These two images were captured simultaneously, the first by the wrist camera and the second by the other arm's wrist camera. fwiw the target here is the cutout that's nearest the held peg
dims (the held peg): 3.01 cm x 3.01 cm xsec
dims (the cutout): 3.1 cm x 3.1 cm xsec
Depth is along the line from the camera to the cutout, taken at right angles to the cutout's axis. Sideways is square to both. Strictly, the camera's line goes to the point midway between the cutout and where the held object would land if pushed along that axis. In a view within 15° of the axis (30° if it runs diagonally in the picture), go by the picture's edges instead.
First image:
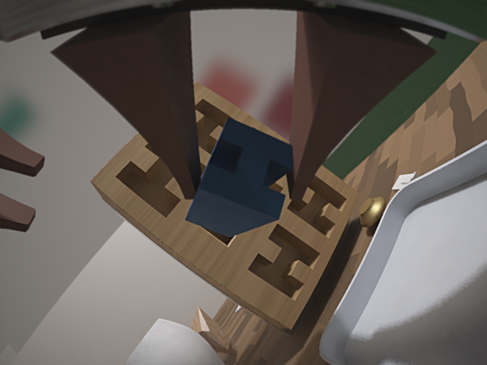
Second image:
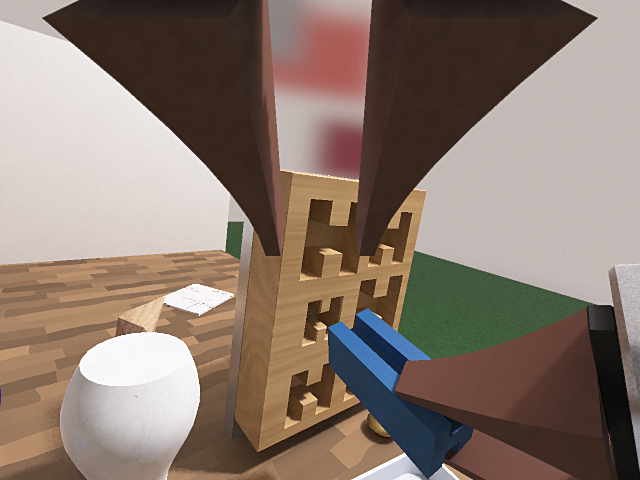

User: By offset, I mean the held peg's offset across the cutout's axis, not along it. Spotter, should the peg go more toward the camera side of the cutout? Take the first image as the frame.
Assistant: No

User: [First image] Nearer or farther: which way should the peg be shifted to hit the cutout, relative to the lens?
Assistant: Farther

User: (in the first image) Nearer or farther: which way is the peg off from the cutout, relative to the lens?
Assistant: Nearer

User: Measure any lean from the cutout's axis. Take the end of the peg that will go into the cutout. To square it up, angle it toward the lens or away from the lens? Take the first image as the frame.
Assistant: Toward the lens

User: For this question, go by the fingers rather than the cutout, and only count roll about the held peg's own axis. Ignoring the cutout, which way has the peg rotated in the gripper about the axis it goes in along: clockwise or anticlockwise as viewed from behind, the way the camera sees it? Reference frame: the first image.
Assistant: clockwise

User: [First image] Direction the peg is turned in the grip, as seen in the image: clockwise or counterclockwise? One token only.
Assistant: clockwise

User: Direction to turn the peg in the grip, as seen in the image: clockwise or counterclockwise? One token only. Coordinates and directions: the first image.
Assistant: counterclockwise

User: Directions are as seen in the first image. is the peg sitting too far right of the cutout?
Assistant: no

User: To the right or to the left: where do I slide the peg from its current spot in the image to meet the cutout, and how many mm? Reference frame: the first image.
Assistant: To the right, 7.1 mm

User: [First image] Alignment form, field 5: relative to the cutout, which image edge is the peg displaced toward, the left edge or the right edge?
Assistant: Left edge

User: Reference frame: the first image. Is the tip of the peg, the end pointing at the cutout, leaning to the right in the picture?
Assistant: No

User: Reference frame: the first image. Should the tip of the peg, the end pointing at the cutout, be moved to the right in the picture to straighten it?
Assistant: Yes

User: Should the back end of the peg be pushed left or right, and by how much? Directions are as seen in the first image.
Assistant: Left, 5.9°

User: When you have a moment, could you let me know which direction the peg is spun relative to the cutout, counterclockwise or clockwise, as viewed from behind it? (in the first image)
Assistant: Counterclockwise
